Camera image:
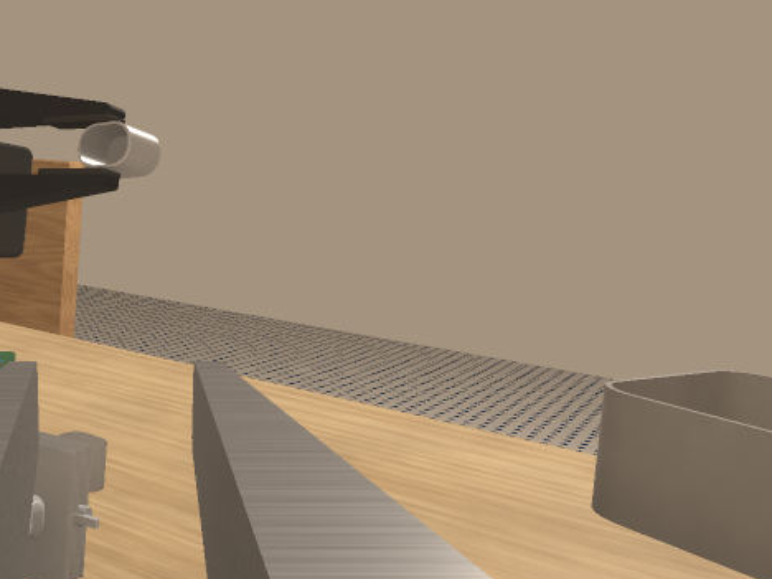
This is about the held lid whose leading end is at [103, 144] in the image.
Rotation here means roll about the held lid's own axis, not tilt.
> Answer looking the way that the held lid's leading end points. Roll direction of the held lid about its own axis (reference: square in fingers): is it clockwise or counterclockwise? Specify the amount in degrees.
clockwise, 4.3°
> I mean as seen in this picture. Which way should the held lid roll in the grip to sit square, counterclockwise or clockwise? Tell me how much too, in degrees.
clockwise, 4.3°
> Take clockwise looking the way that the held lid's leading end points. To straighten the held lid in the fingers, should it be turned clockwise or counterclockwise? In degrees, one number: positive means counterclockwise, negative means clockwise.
4.3
